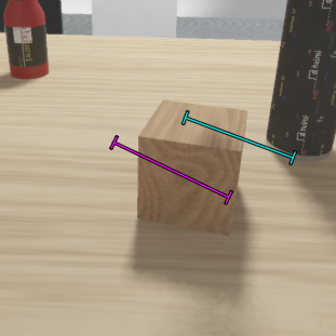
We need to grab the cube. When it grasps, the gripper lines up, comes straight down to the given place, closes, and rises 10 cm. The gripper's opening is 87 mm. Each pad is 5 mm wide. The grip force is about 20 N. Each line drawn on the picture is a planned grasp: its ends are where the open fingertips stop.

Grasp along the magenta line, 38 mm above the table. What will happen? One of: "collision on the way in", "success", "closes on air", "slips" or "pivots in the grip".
slips
